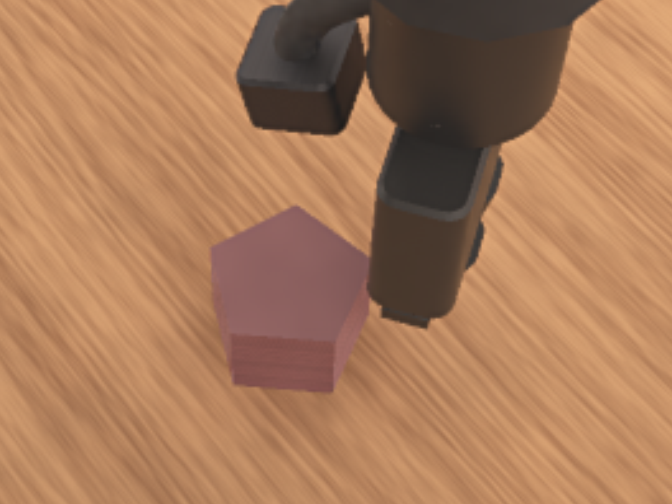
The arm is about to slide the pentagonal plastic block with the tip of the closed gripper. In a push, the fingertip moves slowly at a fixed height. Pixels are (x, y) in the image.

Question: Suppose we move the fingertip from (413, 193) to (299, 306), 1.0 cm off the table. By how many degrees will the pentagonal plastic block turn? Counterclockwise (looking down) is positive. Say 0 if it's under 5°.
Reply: 0
